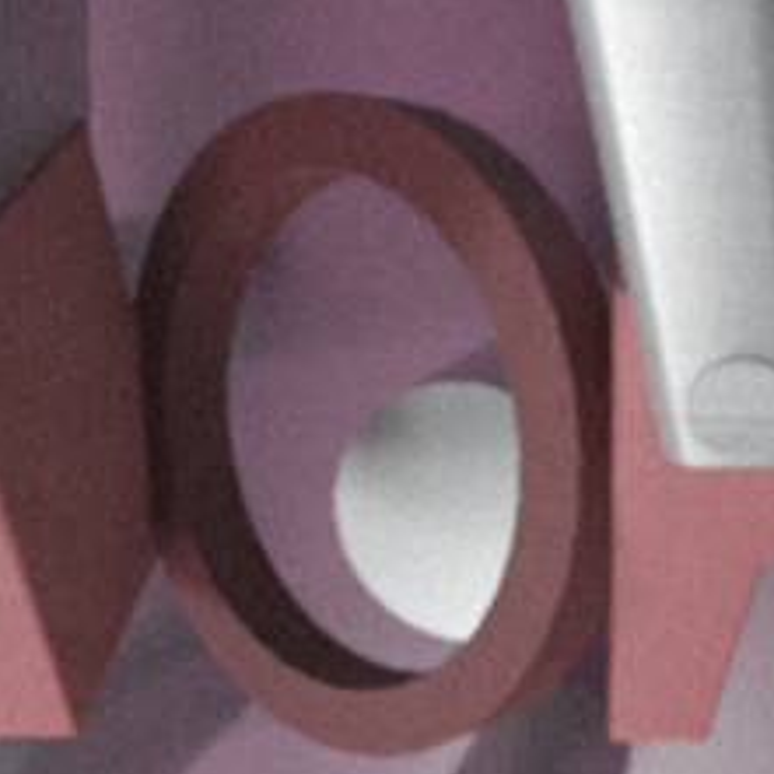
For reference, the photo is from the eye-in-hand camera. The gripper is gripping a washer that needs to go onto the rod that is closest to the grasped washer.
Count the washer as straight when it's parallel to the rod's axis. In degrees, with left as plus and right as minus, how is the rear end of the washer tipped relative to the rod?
+27°

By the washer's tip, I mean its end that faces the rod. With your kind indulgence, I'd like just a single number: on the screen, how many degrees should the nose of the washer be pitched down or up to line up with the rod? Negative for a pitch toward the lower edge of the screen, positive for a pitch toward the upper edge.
+5°

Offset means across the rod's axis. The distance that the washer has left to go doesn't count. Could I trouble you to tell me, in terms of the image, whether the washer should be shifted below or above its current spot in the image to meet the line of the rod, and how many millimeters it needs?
Below, 10 mm
